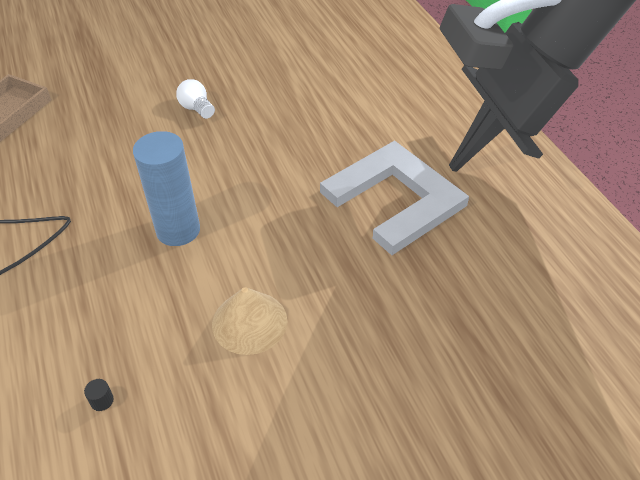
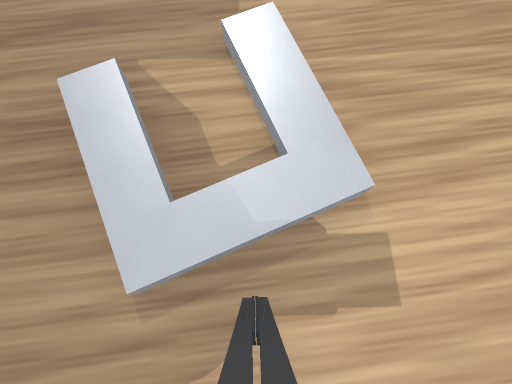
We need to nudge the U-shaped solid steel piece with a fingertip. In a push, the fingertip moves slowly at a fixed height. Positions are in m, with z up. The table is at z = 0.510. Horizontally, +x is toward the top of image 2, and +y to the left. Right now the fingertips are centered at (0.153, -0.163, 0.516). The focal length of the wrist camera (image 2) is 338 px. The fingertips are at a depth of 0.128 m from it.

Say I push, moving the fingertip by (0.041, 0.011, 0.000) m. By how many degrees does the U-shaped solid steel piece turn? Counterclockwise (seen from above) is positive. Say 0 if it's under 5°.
0
